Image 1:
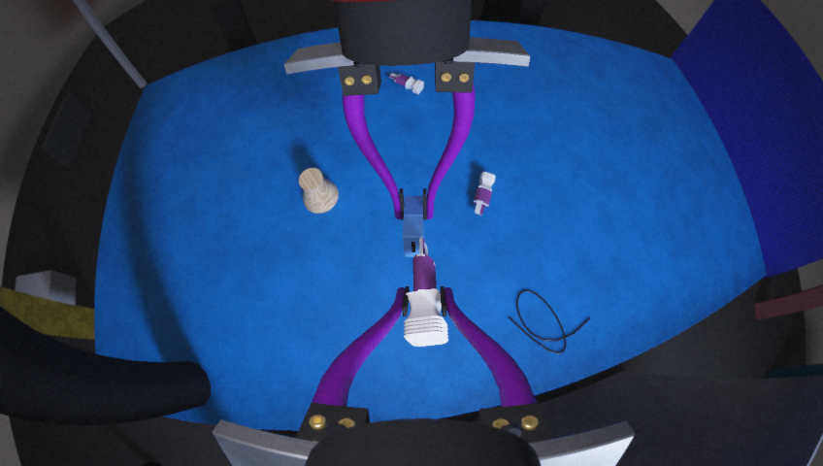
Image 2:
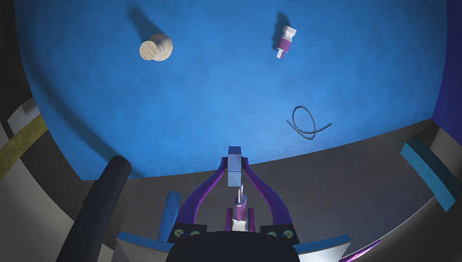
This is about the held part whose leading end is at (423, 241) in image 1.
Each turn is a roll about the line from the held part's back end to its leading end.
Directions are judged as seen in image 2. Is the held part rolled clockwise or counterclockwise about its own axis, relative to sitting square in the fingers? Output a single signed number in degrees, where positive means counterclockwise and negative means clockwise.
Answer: -15
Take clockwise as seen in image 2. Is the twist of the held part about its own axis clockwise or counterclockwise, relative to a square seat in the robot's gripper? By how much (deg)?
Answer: Clockwise, 15°
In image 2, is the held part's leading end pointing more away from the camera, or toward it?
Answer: Toward
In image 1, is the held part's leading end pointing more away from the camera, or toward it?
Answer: Away
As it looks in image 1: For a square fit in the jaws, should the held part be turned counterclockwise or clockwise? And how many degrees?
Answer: Clockwise, 15°
